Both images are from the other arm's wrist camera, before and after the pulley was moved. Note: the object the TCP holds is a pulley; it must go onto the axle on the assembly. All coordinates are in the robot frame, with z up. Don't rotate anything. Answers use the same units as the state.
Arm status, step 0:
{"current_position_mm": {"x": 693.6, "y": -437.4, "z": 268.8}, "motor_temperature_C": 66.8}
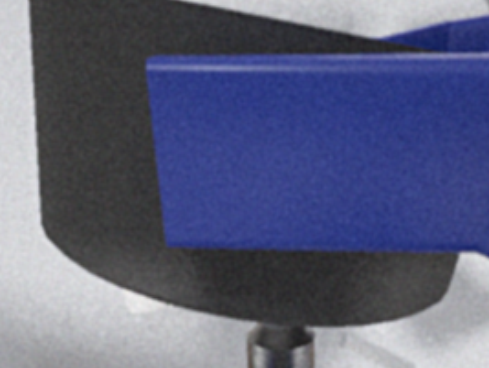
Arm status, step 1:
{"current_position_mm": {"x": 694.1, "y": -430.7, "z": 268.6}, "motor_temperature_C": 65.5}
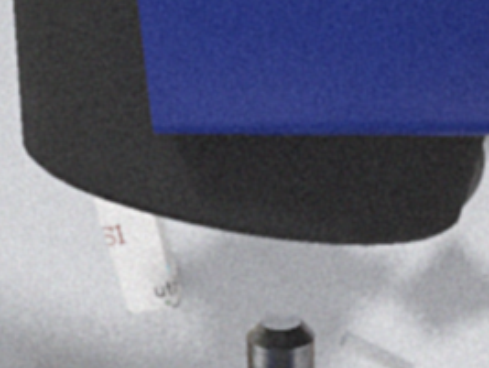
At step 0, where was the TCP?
{"x": 693.6, "y": -437.4, "z": 268.8}
